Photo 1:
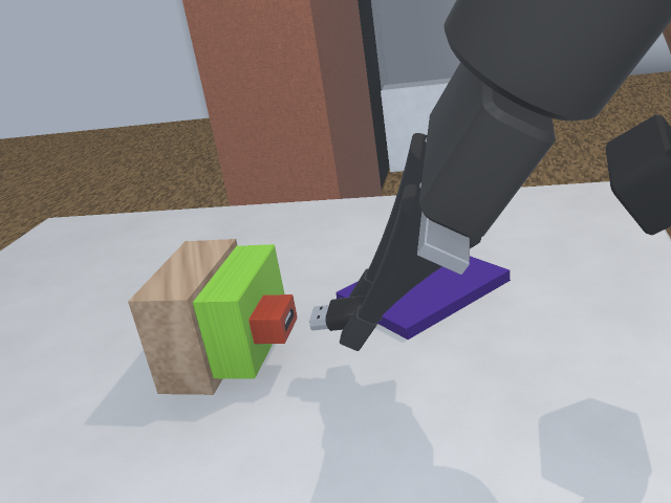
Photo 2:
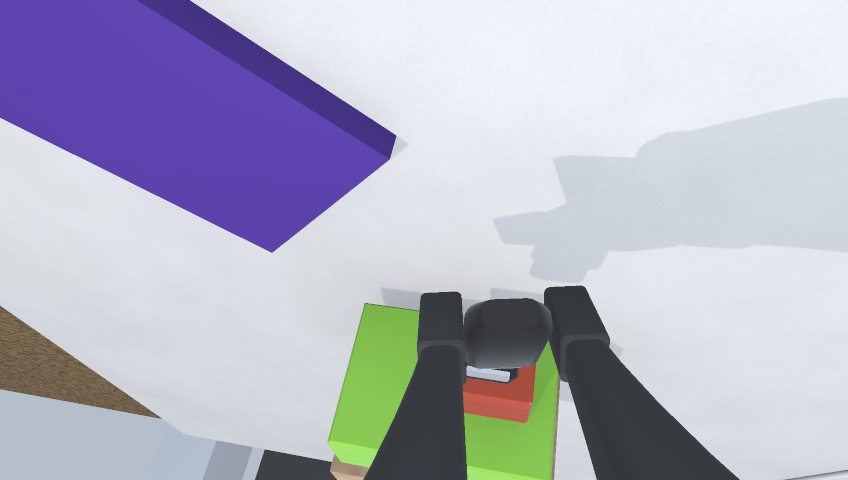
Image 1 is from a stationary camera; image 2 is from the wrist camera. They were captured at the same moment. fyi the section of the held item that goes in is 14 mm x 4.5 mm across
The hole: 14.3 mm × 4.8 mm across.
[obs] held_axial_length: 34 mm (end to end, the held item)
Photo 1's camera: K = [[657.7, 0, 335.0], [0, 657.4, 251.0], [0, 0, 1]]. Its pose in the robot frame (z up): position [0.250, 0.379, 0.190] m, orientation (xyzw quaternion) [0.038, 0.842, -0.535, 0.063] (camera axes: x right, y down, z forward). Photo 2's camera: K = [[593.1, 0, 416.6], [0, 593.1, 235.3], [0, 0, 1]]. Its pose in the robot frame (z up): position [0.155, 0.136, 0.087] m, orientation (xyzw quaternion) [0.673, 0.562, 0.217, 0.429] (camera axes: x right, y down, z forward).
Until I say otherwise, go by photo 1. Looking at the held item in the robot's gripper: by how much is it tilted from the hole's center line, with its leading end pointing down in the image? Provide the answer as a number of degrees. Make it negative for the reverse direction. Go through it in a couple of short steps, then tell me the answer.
Leading end at (313, 317)
10 mm back along its center line: (332, 314)
If it were straight, that would be at (333, 316)
The difference has a component of 1.9 px up in the image
At about 2.12 px/mm, that's 1.9 / 2.12 = 0.9 mm
Its rear end leans asin(0.9 / 10) = 5° that way, so its leading end points down in the image
Final answer: 5
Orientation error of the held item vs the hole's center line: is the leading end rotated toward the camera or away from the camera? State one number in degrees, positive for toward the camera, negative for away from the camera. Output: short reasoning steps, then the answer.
If it were straight, the held item would be seen about 73° from end-on
It's seen about 67° from end-on
Its rear end leans 73 - 67 = 6° toward the camera, so its leading end points away from the camera
Final answer: -6
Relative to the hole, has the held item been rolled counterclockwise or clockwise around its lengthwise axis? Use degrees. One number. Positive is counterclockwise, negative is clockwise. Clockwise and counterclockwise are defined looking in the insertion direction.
11
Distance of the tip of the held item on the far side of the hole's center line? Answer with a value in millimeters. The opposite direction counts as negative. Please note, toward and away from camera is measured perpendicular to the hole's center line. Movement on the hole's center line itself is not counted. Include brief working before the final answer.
Photo 1: leading end at (313, 317), hole at (289, 318)
Photo 2: leading end at (498, 359), hole at (488, 370)
Let g be the gap along the axis, d the offset away from photo 1's camera, and s the offset downward in photo 1
s ≈ -0.6 mm
In photo 1 it looks 11.4 mm out along the axis: 0.95 g + 0.32 d = 11.4
In photo 2 it looks 2.2 mm across the axis (right is positive): -0.82 d + 0.57 s = 2.2
Solving: g = 13.0 mm, d = -3.1 mm
Final answer: -3.1
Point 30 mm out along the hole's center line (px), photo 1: (348, 317)
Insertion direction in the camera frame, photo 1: [-0.97, 0.04, 0.25]
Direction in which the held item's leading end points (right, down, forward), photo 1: [-0.93, 0.14, 0.34]
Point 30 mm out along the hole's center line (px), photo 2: (491, 318)
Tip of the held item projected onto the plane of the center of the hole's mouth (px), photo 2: (496, 379)
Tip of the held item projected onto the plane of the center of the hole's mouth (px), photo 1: (287, 317)
